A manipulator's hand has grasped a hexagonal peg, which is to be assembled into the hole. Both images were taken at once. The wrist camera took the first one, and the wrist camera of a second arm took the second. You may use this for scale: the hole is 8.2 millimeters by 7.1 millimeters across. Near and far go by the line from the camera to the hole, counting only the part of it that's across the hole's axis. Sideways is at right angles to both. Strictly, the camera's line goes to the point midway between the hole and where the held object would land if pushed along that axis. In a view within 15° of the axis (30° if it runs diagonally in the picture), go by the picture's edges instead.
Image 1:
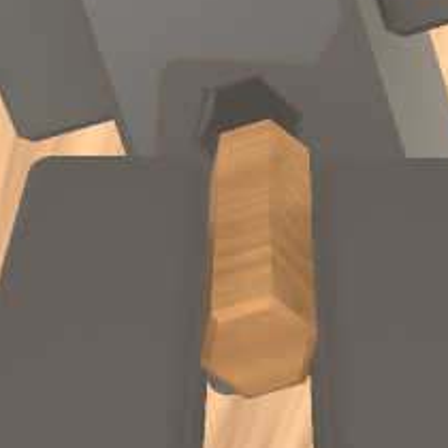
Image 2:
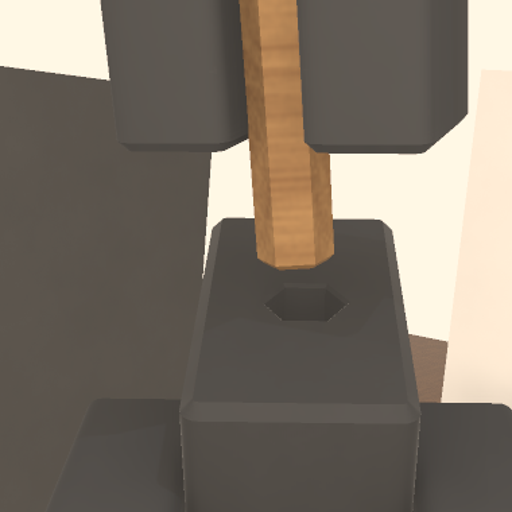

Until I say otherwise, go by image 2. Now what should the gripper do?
Tilt the hexagonal peg's back end 4° right and 10° closer to the camera, pivoting on its leading end. Move the hexagonal peg 0.9 mm right and 1.6 mm closer to the camera. Then push it straight in.
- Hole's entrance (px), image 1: [247, 130]
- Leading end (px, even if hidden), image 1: [259, 161]
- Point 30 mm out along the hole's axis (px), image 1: [182, 282]
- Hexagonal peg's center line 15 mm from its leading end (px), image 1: [259, 264]
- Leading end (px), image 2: [296, 261]
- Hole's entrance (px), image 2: [305, 301]
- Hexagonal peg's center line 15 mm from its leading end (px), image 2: [286, 106]
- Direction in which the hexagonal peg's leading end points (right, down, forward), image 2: [0.06, 0.92, 0.38]
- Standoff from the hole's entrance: 3.7 mm
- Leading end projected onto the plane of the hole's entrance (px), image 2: [295, 293]
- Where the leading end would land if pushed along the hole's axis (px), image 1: [265, 145]
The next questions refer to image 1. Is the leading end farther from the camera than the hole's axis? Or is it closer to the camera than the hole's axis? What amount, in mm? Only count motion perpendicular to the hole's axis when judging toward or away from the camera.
0.6 mm farther
